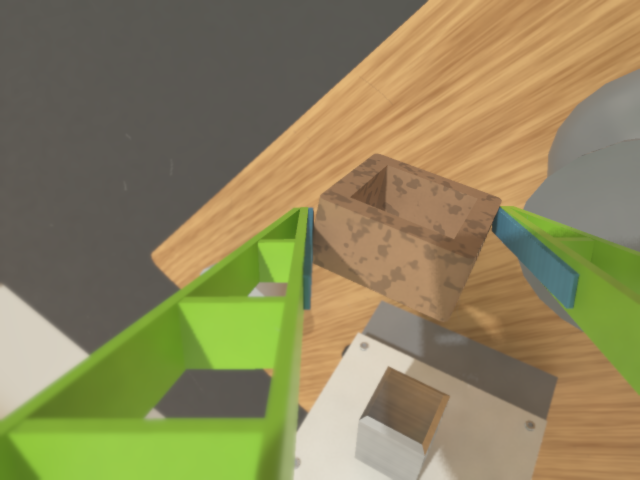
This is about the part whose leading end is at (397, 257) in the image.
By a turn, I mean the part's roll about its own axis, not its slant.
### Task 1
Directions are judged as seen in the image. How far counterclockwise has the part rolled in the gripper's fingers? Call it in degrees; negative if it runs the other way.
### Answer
-27
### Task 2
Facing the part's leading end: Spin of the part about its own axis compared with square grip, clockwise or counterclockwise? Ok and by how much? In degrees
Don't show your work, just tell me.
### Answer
counterclockwise, 27 deg
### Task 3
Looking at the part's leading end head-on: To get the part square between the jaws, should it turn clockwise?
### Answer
yes
